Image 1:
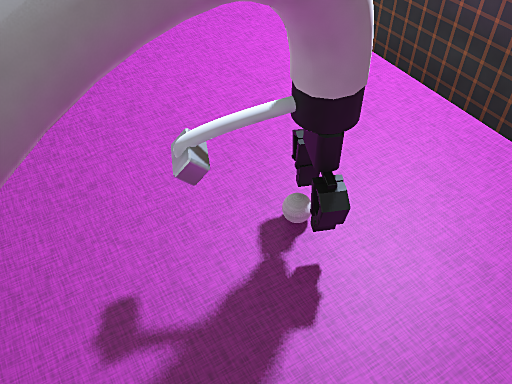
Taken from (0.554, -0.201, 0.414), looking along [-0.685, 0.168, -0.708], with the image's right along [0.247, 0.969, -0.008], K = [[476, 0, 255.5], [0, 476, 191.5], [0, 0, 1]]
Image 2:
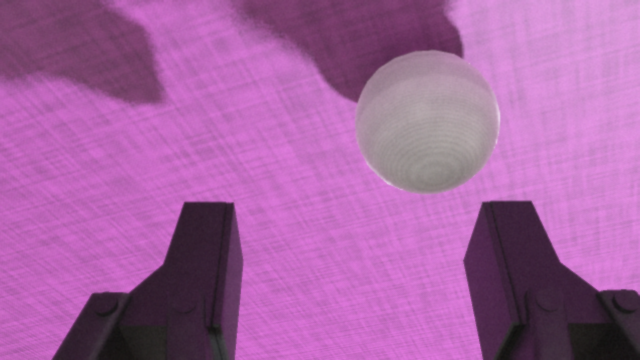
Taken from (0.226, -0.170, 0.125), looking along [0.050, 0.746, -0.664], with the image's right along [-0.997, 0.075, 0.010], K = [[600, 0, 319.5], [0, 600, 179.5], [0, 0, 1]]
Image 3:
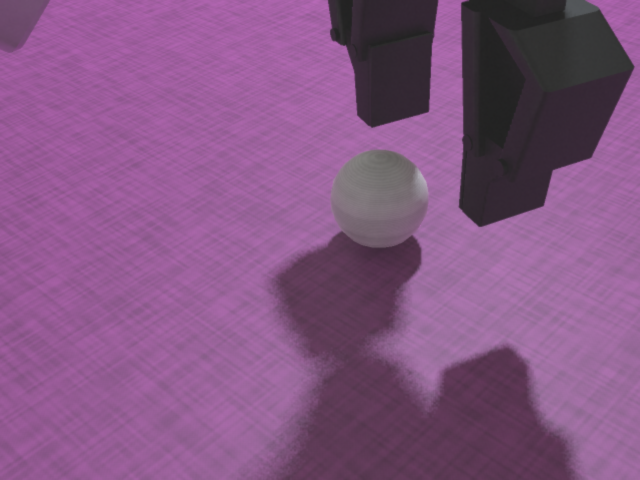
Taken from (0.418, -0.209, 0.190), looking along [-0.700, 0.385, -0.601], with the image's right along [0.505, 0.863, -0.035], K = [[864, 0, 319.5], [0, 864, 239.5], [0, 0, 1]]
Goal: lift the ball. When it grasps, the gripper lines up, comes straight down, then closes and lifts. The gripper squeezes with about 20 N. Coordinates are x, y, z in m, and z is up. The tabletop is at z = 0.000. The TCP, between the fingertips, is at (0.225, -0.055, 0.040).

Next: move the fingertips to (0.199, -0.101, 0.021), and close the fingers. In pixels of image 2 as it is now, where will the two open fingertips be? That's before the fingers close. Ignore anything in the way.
(336, 9) and (614, 9)

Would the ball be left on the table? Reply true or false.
true
